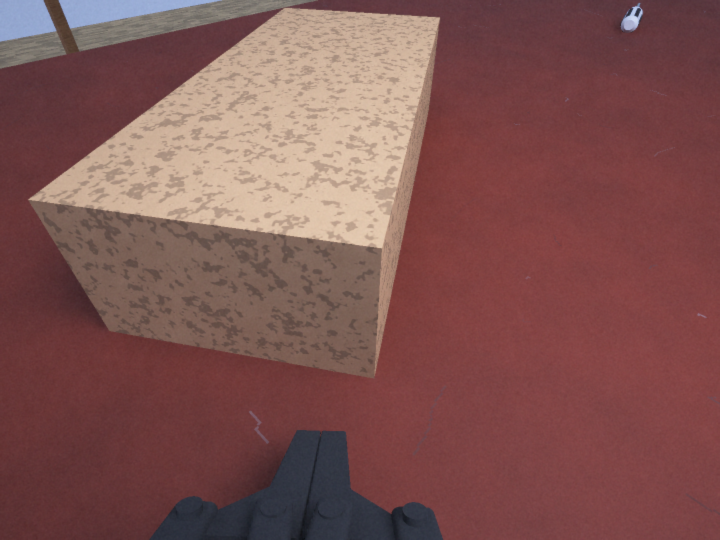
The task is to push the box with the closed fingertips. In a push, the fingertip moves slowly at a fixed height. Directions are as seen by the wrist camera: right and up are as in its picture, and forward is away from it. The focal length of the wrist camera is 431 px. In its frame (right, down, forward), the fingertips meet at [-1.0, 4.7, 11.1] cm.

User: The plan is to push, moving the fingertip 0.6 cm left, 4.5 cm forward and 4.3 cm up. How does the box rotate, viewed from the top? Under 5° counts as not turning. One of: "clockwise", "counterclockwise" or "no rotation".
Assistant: no rotation

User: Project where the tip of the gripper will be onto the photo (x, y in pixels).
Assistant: [316, 279]

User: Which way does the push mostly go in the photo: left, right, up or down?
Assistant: up

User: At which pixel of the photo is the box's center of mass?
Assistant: [315, 135]

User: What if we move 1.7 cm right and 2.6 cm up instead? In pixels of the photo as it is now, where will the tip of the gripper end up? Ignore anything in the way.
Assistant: [386, 350]

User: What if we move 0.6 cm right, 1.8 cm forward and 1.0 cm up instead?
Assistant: [347, 391]
